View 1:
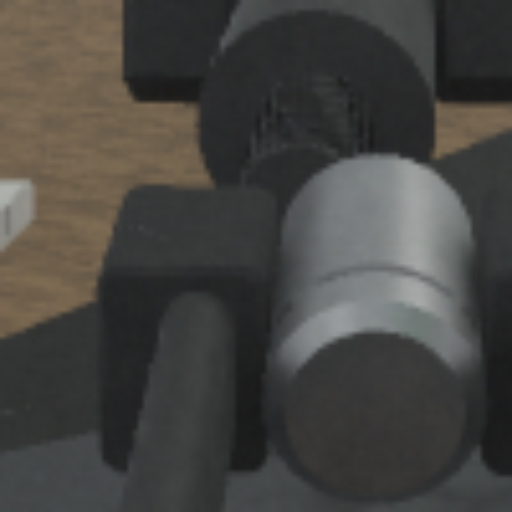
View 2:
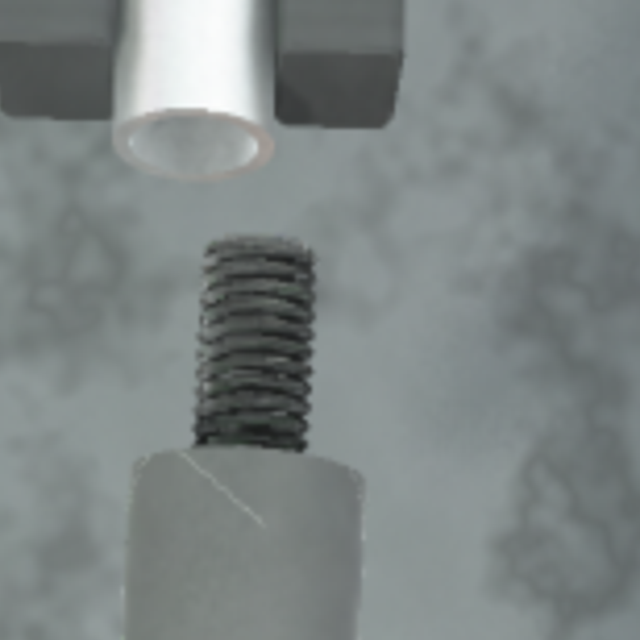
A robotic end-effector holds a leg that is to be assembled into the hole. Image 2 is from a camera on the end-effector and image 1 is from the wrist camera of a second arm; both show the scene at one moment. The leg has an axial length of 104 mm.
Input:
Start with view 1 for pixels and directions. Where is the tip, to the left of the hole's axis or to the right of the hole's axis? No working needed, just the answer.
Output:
Left
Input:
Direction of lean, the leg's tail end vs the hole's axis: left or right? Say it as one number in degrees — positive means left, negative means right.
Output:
-2
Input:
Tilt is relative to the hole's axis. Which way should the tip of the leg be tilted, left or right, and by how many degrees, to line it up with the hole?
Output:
Right, 2 degrees
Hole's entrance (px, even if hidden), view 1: (376, 245)
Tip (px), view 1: (299, 205)
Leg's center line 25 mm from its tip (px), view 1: (320, 107)
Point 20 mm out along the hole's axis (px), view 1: (377, 153)
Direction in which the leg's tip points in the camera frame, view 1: [0.00, 0.31, -0.95]
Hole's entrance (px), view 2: (193, 146)
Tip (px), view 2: (260, 253)
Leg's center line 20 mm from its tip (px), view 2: (248, 485)
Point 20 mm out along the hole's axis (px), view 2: (188, 374)
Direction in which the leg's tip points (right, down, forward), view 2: [0.05, -0.99, 0.09]
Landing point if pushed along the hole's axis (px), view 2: (262, 150)
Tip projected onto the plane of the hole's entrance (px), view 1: (295, 249)
